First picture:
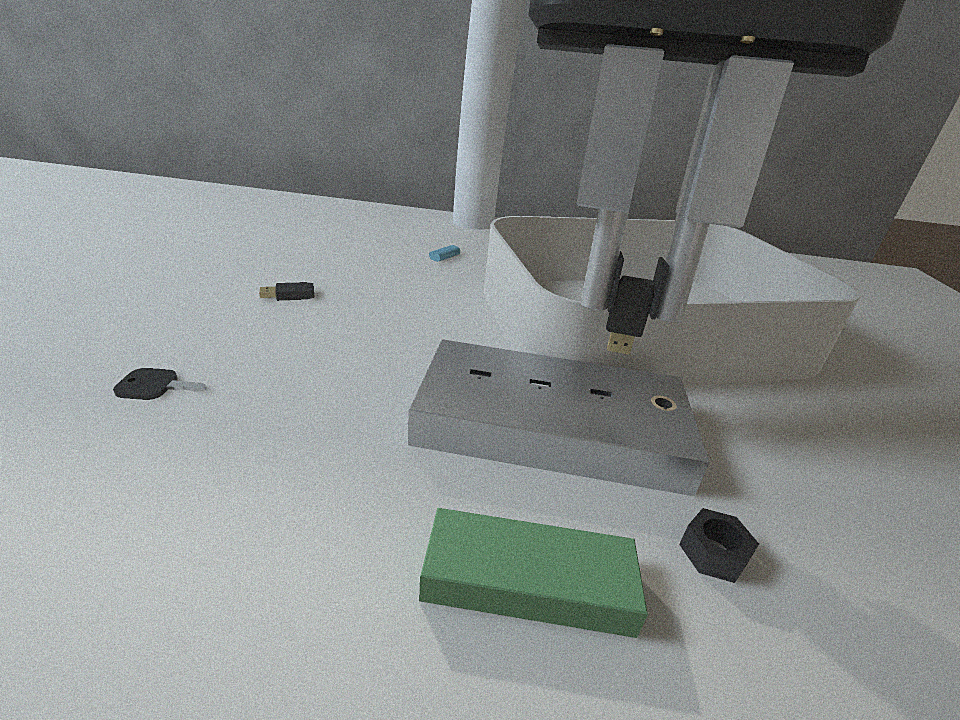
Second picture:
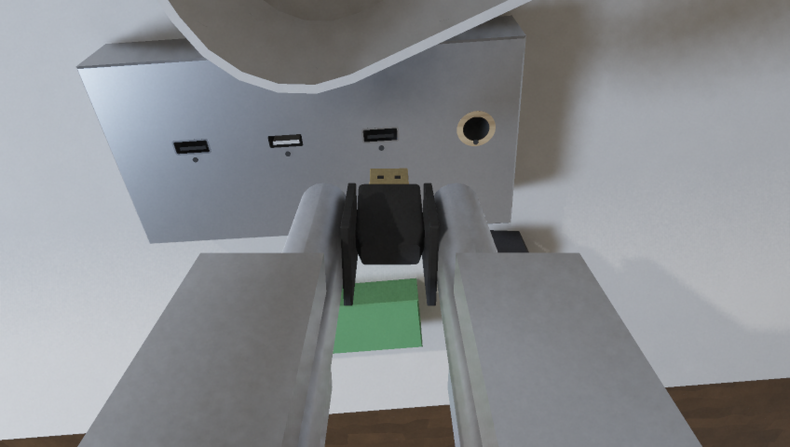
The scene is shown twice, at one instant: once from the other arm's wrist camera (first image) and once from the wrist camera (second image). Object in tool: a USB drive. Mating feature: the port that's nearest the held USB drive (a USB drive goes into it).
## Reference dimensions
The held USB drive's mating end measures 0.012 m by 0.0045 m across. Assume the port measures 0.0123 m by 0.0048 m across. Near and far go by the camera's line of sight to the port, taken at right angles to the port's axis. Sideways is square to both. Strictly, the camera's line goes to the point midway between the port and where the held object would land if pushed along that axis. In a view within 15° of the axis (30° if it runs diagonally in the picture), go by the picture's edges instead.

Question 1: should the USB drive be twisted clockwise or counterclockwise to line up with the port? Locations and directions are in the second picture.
counterclockwise

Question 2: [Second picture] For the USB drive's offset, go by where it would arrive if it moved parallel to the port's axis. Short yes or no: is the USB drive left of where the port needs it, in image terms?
No
